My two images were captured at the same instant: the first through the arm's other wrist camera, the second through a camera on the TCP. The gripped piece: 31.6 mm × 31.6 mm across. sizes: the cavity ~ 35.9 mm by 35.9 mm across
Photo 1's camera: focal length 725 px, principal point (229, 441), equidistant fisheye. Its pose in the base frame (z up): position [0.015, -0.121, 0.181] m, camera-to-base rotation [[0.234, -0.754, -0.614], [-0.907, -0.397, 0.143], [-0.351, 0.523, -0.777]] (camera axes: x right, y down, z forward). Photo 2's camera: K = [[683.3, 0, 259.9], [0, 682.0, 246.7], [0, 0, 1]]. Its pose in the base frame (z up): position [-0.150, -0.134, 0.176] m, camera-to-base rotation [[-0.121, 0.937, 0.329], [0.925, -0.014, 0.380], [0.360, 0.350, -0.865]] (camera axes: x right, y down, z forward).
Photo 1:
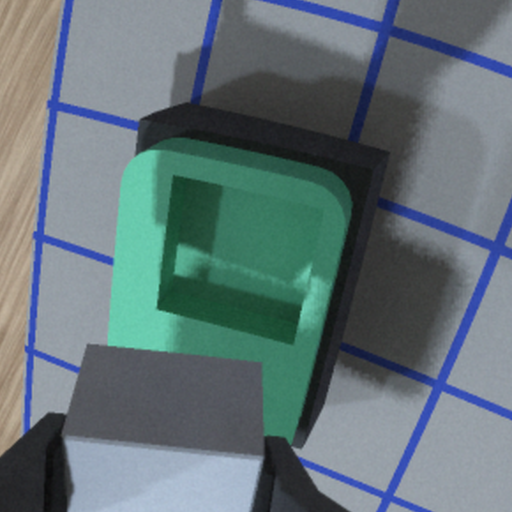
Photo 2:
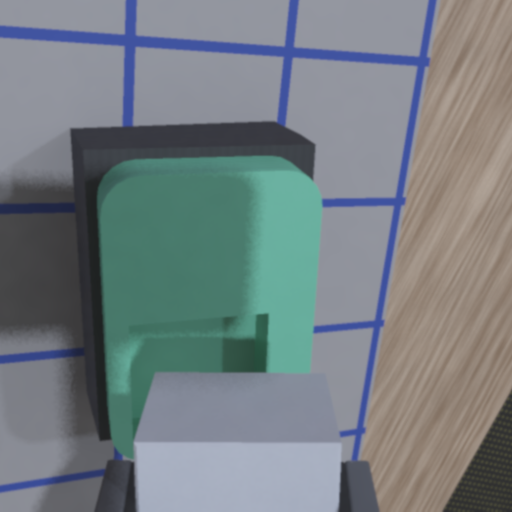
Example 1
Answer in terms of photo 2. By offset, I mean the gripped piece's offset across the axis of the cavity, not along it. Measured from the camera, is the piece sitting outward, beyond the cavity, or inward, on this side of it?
Inward
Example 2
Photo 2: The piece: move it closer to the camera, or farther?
Farther
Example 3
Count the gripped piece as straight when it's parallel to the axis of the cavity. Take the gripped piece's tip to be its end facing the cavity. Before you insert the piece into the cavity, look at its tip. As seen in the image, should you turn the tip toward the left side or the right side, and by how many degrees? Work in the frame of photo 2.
The left side, 12 degrees
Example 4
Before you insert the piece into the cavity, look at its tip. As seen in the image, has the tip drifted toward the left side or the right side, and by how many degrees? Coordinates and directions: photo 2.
The right side, 12 degrees
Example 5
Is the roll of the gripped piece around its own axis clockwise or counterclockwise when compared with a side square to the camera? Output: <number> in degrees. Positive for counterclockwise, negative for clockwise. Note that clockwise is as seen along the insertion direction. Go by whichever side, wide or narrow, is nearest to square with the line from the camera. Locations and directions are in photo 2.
1
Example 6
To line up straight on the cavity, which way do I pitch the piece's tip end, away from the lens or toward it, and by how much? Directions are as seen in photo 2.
Toward the lens, 10°
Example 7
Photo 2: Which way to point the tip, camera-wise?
Toward the camera.
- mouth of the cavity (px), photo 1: (235, 261)
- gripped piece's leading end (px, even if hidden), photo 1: (168, 416)
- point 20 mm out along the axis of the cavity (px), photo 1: (211, 293)
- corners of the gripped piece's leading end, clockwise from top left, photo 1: (90, 344), (258, 362), (236, 478), (90, 463)
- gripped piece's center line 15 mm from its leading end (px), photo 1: (161, 471)
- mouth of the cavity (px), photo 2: (200, 380)
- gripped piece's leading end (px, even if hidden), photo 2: (240, 446)
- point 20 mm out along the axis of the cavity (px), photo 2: (215, 425)
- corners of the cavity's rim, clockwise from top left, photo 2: (128, 325), (269, 313), (263, 428), (133, 446)
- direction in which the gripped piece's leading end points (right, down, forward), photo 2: [-0.01, -0.26, 0.96]
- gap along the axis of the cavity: 47.2 mm
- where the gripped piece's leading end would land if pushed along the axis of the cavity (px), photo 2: (196, 331)
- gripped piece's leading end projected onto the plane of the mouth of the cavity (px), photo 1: (230, 315)
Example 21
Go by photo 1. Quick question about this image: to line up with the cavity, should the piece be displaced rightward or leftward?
It should be displaced rightward.
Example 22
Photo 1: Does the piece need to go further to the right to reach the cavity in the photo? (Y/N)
Y
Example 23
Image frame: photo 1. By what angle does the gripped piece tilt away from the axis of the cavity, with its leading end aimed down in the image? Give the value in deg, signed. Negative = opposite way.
-8
